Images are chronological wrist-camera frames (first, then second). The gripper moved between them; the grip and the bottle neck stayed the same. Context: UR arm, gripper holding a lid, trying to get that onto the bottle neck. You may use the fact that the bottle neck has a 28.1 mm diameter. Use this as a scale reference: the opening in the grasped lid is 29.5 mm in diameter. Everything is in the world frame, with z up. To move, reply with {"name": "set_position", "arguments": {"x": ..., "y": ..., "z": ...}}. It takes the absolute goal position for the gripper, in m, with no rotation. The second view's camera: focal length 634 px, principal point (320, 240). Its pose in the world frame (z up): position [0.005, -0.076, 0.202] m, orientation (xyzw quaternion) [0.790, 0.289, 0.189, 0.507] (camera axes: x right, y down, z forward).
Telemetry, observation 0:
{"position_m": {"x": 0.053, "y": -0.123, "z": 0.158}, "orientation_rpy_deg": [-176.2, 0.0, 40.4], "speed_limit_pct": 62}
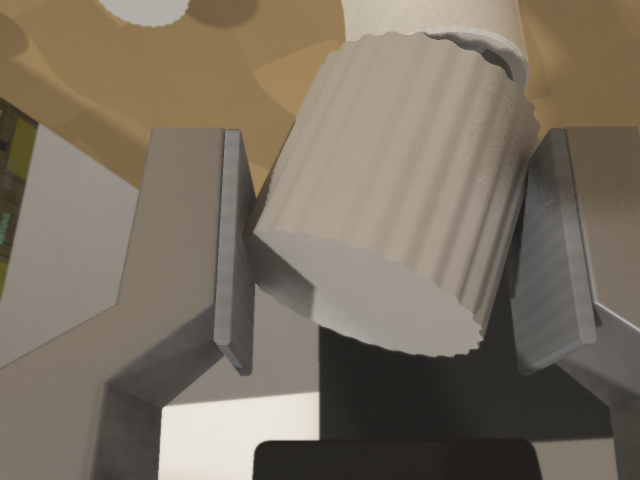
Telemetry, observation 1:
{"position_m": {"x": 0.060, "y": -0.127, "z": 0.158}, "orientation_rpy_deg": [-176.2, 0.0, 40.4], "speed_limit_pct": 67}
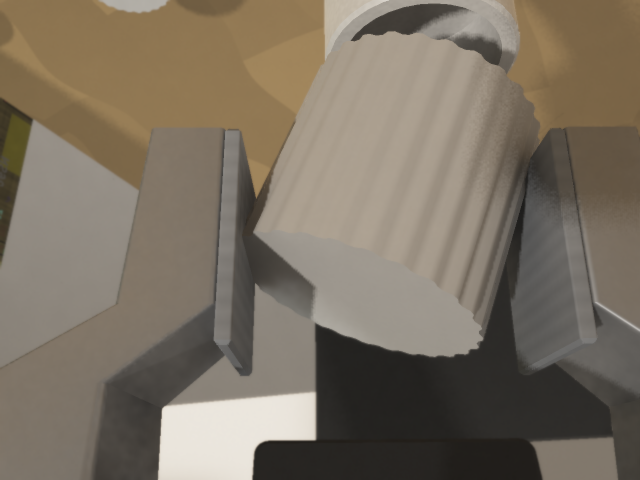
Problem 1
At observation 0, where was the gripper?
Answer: {"x": 0.053, "y": -0.123, "z": 0.158}
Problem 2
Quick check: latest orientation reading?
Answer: [-176.2, 0.0, 40.4]
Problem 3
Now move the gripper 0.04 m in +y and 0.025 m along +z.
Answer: {"name": "set_position", "arguments": {"x": 0.060, "y": -0.087, "z": 0.183}}
